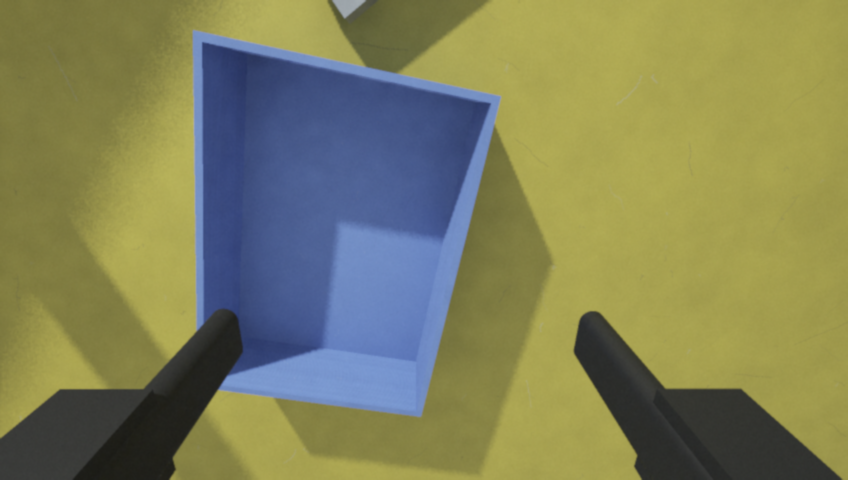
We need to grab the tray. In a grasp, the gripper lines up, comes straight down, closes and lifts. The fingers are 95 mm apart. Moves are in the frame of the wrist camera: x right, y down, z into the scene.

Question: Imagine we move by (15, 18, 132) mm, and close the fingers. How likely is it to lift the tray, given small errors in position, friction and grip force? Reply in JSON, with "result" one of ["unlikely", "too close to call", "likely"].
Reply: {"result": "unlikely"}

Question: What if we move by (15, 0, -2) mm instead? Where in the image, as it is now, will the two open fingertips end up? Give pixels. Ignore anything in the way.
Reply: (293, 333) and (629, 334)

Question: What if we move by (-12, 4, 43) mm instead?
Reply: (262, 316) and (502, 318)
